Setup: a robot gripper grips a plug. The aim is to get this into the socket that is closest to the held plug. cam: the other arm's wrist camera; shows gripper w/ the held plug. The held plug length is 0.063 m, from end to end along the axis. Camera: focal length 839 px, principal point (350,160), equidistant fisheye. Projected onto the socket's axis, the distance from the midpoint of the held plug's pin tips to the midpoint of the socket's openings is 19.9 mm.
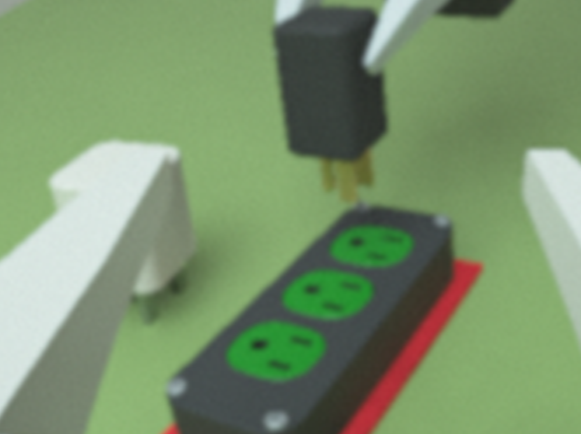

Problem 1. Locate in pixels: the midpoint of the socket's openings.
(371,245)
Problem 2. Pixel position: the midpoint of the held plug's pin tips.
(344,191)
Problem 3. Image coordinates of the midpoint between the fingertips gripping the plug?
(323,64)
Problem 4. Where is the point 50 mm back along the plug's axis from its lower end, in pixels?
(329,53)
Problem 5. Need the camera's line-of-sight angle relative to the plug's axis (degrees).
64°
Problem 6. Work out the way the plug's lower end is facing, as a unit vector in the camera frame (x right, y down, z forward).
[0.10, 0.91, 0.41]
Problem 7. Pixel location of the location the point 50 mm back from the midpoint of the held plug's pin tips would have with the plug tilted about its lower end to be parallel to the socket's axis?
(332,53)
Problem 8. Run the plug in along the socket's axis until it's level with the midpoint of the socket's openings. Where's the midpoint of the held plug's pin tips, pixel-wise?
(349,241)
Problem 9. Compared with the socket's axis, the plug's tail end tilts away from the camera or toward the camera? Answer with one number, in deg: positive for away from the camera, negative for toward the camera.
1
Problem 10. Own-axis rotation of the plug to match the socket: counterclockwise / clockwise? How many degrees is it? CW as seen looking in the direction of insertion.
Unclear from this view: somewhere between 4° clockwise and 31° counterclockwise. I'd look again from closer, or from another side.
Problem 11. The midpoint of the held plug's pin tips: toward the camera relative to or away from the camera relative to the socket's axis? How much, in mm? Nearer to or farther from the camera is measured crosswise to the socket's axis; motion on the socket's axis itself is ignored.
Hard to tell from this view: probably between 1.0 mm toward and 10.0 mm away. I'd look again from closer, or from another side.
